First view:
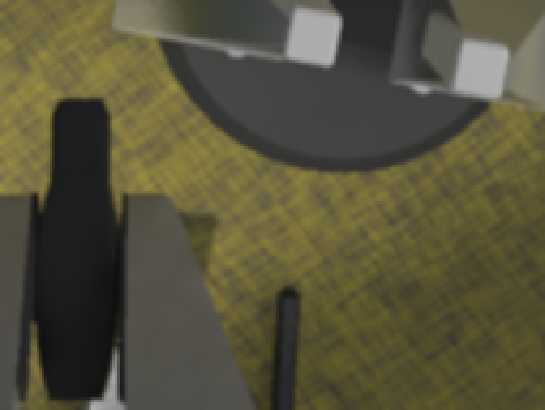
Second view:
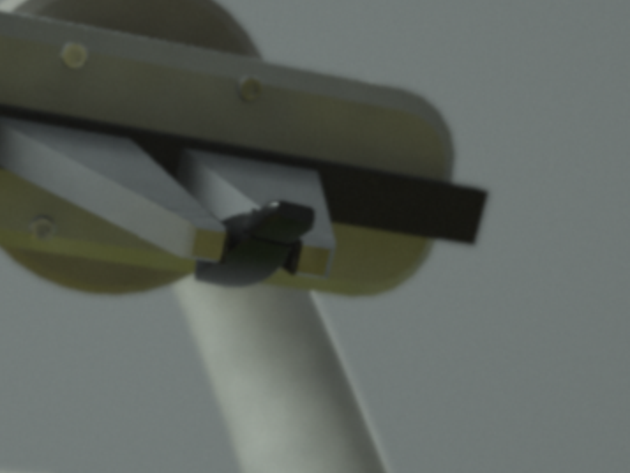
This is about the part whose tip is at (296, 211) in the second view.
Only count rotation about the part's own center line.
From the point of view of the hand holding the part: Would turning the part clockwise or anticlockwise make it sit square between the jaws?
Clockwise
